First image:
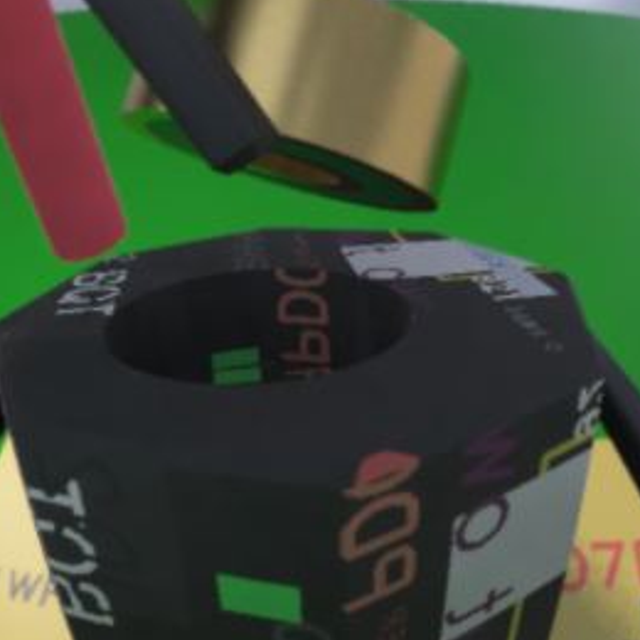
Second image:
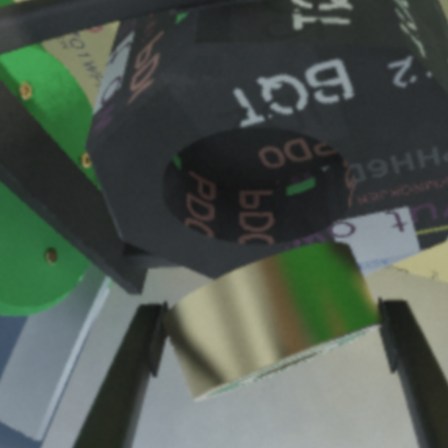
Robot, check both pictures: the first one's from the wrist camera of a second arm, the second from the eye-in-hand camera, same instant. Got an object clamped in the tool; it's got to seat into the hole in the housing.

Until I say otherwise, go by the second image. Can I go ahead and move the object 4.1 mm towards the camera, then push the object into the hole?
No. Tilt the object's rear end 22° left and 14° towards the camera, pivoting on its leading end. Then make that move, and push it straight in.
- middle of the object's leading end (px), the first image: x=278, y=165
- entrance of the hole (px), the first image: x=257, y=314
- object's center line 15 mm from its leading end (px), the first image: x=311, y=51
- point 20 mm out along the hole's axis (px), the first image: x=246, y=161
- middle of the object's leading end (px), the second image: x=257, y=287
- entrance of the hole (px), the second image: x=258, y=194
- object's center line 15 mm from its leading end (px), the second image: x=286, y=358
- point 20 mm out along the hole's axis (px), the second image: x=258, y=280
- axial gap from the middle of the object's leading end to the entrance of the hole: 19.5 mm
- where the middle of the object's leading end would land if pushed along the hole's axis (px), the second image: x=257, y=205
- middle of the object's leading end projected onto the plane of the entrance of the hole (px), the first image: x=287, y=316
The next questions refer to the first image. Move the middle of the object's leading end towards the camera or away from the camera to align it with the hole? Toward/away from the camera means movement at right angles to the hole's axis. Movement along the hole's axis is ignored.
away
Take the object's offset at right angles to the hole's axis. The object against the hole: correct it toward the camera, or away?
away
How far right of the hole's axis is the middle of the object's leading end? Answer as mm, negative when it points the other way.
3.9
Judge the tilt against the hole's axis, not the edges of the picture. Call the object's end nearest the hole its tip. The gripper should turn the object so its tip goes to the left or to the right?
So the tip goes to the right.
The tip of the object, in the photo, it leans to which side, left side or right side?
left
